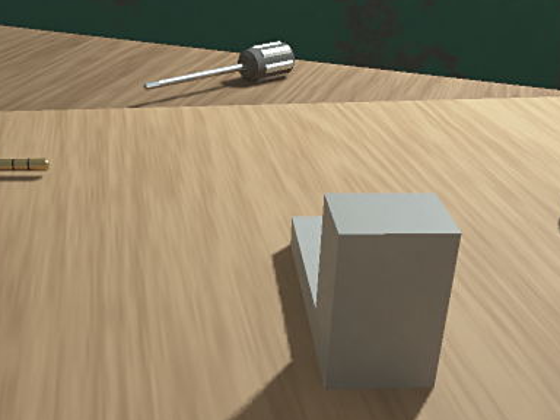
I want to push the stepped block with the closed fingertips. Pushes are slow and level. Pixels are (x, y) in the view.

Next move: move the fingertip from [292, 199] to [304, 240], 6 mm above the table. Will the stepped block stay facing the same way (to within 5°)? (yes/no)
yes
